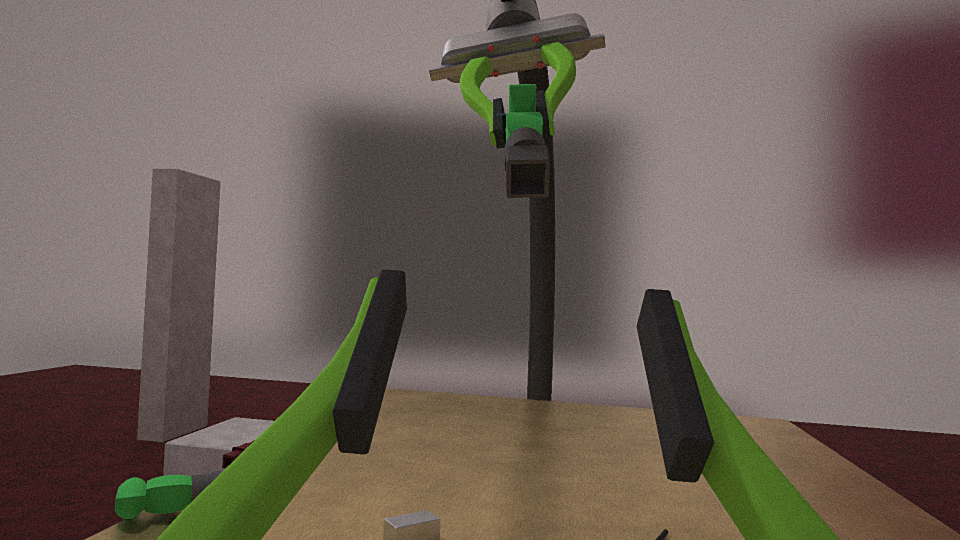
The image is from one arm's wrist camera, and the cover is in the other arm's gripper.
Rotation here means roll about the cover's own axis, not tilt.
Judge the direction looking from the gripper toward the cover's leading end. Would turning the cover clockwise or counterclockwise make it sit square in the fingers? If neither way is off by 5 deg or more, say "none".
Clockwise

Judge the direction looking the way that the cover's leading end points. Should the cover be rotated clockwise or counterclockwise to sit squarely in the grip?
Clockwise

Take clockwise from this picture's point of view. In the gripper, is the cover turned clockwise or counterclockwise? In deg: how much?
9.5 deg clockwise

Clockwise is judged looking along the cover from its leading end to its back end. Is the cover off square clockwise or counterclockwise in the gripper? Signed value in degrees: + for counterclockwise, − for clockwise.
-9.5
